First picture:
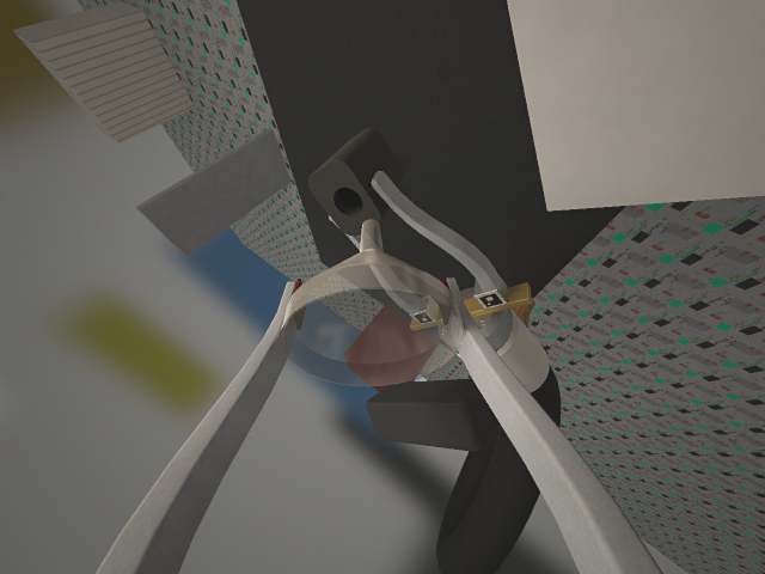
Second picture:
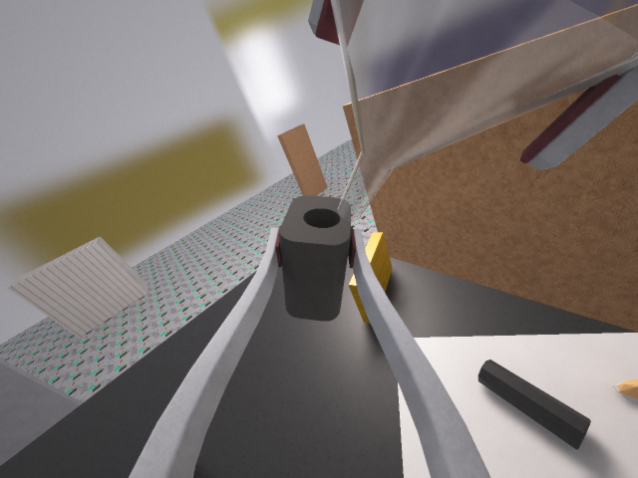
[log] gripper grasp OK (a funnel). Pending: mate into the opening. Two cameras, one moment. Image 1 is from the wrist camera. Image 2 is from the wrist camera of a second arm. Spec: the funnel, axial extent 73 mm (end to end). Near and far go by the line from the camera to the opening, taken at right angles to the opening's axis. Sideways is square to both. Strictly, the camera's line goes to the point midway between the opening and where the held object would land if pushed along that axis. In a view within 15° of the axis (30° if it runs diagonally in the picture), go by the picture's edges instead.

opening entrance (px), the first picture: (348, 202)
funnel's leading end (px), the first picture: (370, 226)
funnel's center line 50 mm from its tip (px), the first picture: (372, 298)
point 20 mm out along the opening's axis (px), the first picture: (333, 221)
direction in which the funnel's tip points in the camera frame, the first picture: [-0.05, -0.72, 0.69]
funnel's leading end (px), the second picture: (348, 212)
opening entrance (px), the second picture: (321, 217)
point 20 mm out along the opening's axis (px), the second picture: (323, 177)
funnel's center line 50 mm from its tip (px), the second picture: (428, 66)
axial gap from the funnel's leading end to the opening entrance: 12.2 mm
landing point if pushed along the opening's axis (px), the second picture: (345, 237)
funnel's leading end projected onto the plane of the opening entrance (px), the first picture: (377, 214)

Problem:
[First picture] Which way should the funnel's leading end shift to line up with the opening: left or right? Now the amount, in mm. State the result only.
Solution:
left, 17.4 mm

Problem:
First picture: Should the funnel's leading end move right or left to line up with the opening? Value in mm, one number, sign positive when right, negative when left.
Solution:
-17.4

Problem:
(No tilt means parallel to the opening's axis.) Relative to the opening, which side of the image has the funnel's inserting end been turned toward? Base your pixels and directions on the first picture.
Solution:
Left

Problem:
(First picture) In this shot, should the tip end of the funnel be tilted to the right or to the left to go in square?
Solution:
It should be tilted to the right.
